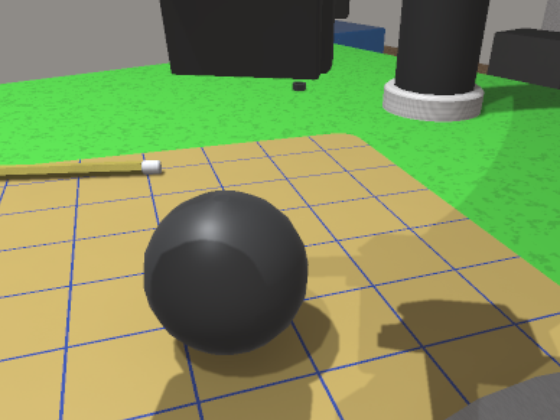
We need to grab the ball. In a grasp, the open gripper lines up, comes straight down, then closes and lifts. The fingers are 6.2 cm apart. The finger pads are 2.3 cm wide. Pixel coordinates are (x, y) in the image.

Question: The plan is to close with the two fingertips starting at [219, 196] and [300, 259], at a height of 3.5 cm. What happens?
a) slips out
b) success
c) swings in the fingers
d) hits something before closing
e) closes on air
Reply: d
